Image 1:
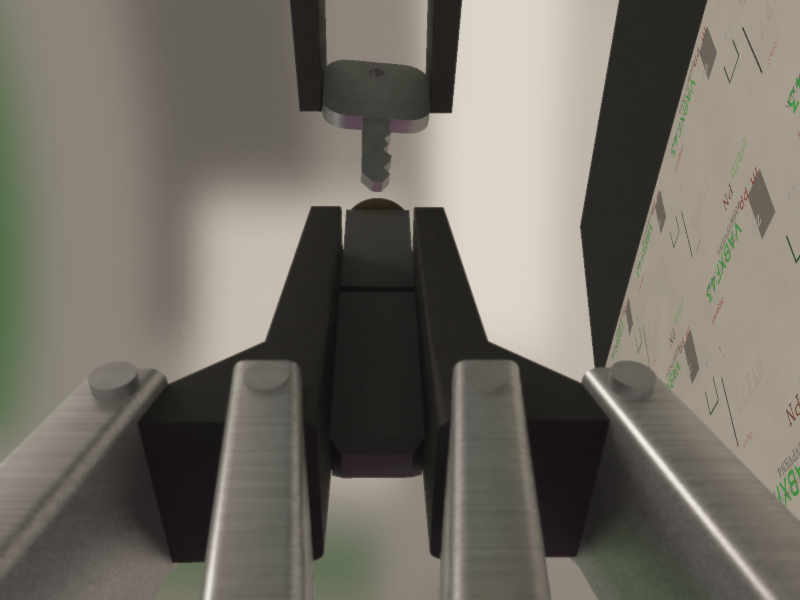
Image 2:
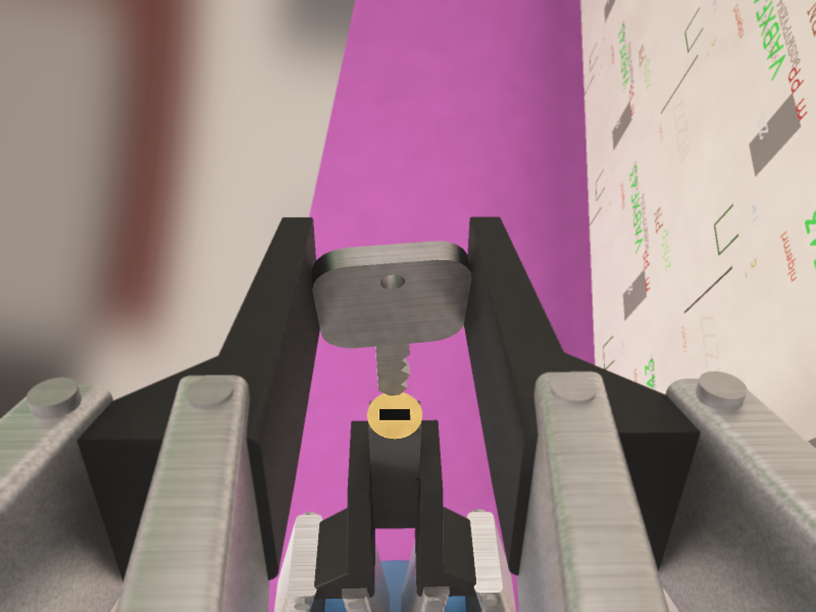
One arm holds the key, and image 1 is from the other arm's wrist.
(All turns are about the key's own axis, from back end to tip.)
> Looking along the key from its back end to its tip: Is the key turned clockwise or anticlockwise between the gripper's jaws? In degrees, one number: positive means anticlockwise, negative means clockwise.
4.8

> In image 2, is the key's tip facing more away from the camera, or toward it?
away

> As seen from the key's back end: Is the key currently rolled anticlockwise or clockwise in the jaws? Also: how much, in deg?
anticlockwise, 4.8 degrees

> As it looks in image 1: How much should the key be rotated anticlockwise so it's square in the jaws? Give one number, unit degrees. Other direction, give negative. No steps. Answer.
4.8
